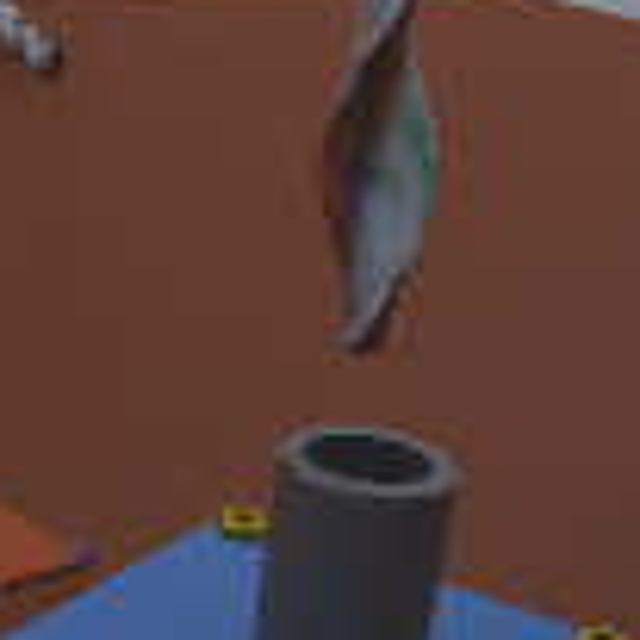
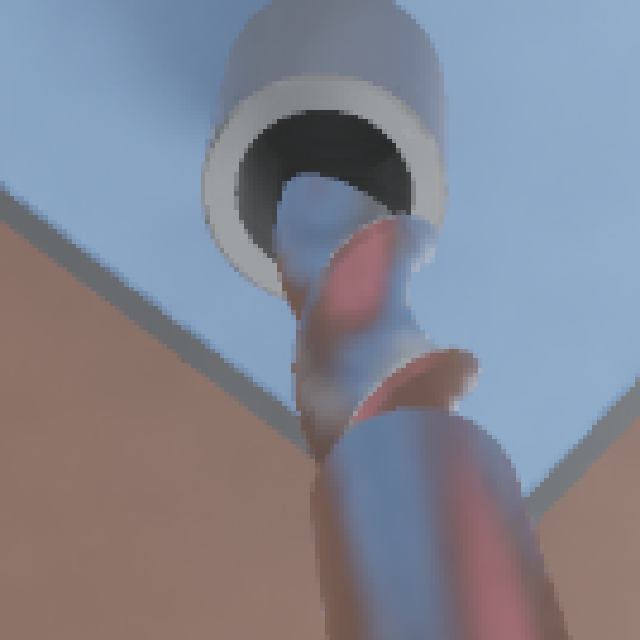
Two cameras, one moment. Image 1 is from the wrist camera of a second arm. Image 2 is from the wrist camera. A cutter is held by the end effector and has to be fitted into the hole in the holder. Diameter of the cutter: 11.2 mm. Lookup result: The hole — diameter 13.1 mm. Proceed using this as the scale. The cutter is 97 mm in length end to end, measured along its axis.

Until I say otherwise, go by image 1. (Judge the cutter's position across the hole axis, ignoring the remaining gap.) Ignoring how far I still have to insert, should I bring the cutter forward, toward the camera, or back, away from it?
I should bring it forward.

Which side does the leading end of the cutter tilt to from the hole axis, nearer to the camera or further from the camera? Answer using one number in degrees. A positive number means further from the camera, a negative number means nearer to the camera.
-4

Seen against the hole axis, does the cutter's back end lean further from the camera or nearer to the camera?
Further

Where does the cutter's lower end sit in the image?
(366, 343)

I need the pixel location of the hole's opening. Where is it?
(368, 458)

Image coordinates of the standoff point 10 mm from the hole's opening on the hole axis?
(383, 362)

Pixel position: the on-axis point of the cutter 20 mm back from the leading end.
(379, 140)

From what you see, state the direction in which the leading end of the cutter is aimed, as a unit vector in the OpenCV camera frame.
[-0.03, 0.95, 0.30]

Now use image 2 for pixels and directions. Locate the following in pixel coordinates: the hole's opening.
(324, 193)

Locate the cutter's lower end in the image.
(351, 225)

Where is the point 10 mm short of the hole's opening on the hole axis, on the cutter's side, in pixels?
(319, 237)

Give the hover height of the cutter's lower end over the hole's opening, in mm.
11

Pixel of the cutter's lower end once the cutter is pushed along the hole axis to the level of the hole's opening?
(355, 177)

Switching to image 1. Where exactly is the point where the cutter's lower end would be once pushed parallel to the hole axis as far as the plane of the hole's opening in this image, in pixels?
(350, 449)
